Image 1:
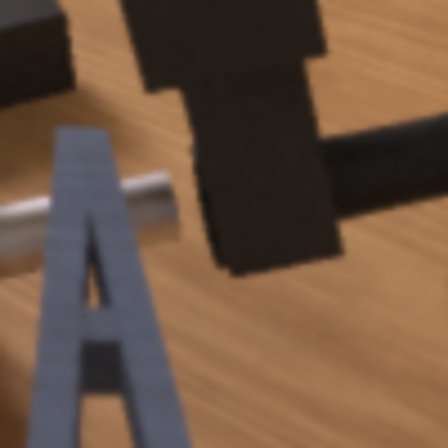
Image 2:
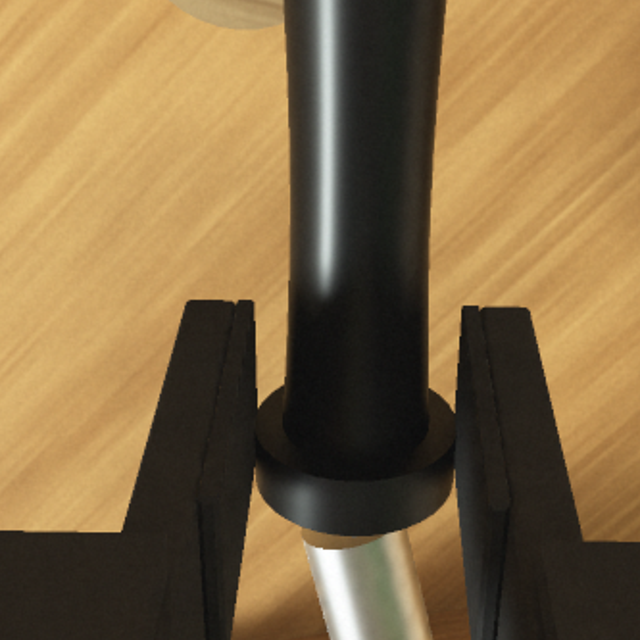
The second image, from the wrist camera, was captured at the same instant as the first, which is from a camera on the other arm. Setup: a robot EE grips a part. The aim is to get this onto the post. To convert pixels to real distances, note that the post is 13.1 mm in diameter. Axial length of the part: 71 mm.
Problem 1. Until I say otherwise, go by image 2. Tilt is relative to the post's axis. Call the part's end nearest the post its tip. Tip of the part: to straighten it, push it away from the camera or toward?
Toward

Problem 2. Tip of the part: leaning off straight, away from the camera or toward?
Away

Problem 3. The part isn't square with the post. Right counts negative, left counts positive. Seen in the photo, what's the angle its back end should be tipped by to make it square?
12°

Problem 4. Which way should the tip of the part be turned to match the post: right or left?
Right

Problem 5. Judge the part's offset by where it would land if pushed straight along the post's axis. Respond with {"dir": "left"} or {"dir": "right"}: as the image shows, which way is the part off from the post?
{"dir": "right"}
